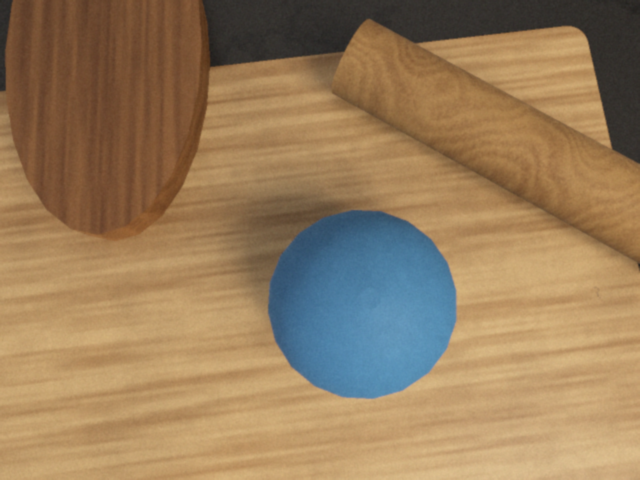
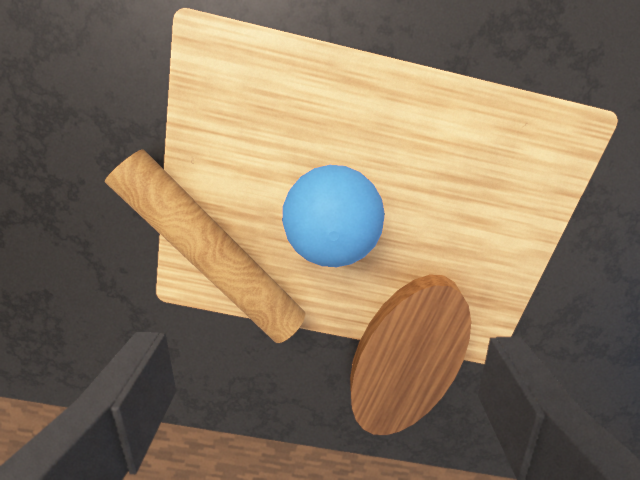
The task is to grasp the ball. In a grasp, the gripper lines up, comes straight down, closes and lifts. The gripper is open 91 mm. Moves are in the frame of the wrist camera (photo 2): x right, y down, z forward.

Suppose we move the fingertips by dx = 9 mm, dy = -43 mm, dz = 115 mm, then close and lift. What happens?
It slips out of the fingers as they lift.

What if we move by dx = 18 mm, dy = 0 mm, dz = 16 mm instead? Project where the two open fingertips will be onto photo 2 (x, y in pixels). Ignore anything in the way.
(242, 347) and (515, 350)

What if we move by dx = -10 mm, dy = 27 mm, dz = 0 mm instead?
(137, 452) and (447, 458)
